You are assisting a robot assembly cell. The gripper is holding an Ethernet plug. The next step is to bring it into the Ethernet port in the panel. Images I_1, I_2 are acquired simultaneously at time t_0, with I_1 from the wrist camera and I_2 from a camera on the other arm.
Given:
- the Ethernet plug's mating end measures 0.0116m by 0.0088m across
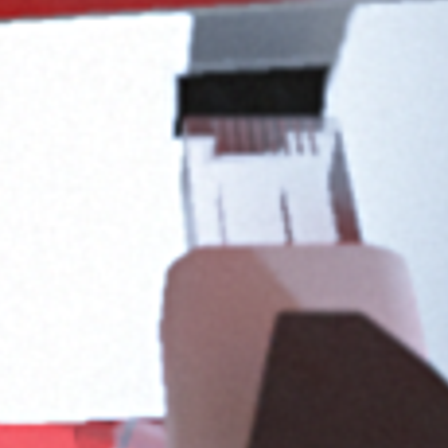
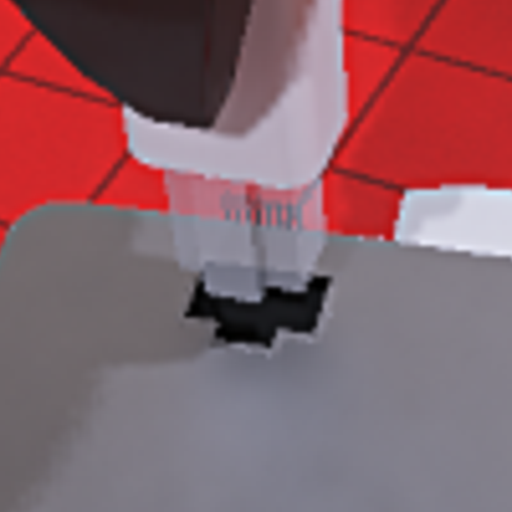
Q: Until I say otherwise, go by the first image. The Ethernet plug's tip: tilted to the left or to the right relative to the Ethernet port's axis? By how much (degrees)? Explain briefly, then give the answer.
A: Tip at (256, 149)
10 mm back along its center line: (270, 244)
If it were straight, that would be at (270, 244)
The difference has a component of 0.0 px to the right
At about 13.97 px/mm, that's 0.0 / 13.97 = 0.0 mm
Its tail end leans asin(0.0 / 10) = 0° that way
Answer: 0°
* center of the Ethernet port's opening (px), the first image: (249, 102)
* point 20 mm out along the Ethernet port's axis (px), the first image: (279, 292)
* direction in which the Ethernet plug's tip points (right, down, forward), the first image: [0.00, -0.74, 0.67]
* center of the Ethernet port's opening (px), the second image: (258, 297)
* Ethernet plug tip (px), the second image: (252, 255)
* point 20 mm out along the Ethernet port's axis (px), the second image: (239, 137)
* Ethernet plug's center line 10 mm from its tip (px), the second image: (243, 175)
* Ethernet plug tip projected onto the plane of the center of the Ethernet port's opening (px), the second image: (257, 296)
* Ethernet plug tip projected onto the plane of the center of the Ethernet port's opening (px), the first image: (248, 101)
